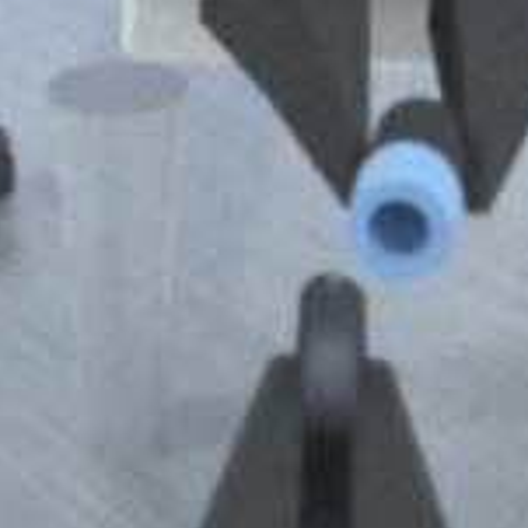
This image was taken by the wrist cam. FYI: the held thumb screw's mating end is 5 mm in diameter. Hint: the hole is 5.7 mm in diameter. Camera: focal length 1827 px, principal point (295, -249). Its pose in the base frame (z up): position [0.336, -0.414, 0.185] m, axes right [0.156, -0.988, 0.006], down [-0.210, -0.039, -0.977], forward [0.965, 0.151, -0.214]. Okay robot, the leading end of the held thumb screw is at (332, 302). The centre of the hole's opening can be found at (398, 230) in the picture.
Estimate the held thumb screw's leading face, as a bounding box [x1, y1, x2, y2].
[298, 270, 365, 332]

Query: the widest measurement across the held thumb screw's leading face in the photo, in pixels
67

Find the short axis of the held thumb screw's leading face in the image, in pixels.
62

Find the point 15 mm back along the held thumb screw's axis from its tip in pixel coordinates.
(328, 411)

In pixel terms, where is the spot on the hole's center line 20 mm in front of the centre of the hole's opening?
(372, 334)

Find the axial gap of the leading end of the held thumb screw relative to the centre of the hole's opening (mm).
29.0

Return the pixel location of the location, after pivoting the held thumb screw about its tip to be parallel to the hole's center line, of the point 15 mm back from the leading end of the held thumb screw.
(300, 404)

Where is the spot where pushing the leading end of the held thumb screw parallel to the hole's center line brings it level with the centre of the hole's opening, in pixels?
(376, 156)

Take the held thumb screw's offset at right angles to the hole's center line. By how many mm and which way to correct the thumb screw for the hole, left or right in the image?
3.5 mm right

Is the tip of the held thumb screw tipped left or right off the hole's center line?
left

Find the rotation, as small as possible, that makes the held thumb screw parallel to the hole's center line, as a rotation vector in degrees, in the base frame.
[0, 1, -7]

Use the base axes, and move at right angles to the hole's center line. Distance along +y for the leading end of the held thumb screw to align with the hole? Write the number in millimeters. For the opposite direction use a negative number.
-2.1

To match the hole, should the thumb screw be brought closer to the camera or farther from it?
Farther

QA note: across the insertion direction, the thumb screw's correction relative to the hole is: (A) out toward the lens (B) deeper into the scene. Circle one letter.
B

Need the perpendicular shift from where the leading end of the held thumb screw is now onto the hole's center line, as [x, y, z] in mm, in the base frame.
[-0.4, -2.1, -6.6]
